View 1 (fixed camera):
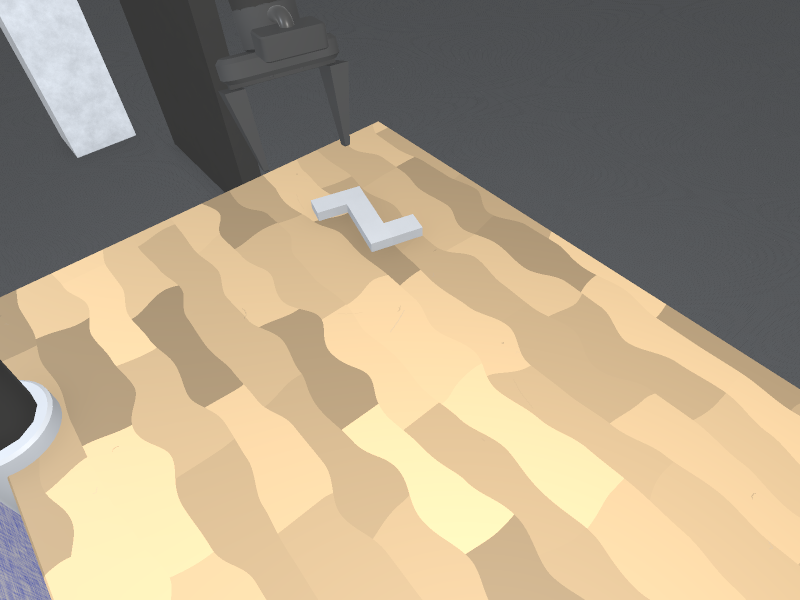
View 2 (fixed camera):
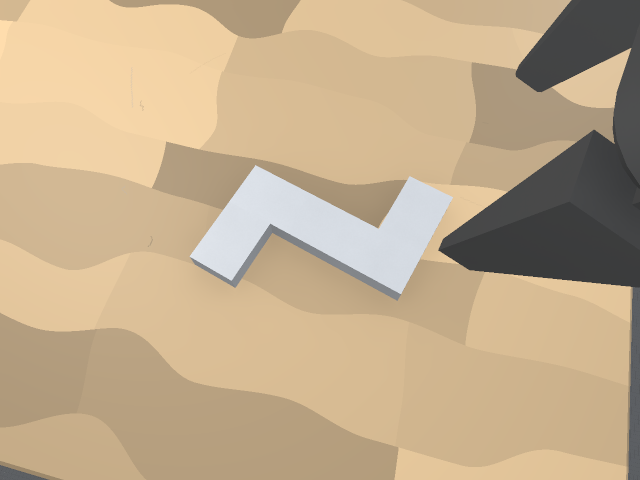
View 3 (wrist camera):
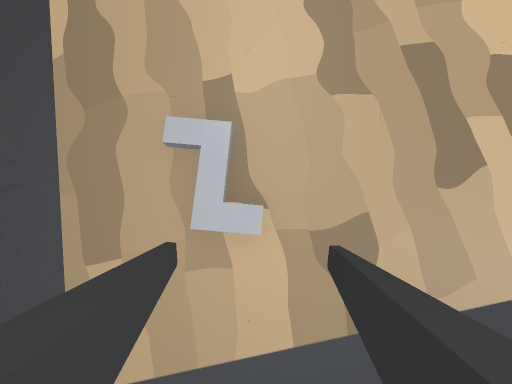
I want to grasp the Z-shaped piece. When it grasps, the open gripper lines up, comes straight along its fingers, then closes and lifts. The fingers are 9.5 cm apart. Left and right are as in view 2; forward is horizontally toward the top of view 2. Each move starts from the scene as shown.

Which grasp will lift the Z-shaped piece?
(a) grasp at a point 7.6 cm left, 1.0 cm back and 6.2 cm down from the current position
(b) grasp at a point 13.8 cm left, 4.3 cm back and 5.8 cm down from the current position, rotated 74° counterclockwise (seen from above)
(a)

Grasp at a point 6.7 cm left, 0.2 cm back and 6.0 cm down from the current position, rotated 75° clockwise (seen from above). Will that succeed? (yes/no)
no

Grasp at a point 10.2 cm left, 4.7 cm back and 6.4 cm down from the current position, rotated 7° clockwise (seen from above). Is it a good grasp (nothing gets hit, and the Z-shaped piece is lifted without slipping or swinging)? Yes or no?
No

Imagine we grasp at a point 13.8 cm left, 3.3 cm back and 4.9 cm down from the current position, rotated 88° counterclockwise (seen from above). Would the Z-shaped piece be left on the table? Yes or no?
Yes

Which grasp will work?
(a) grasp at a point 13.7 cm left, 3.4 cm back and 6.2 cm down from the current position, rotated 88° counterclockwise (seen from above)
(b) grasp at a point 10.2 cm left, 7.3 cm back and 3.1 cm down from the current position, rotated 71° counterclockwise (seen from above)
(a)

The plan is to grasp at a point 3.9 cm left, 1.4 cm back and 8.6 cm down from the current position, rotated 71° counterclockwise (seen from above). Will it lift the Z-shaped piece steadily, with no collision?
No
